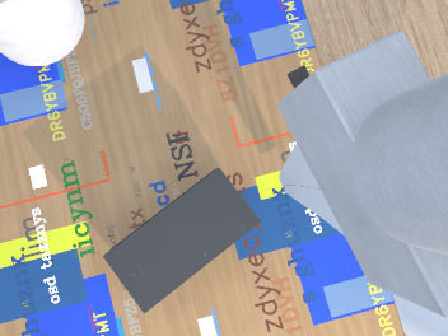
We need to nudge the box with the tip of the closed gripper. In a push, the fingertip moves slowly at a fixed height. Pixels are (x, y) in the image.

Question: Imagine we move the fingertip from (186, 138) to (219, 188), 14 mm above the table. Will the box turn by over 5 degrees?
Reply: Yes.
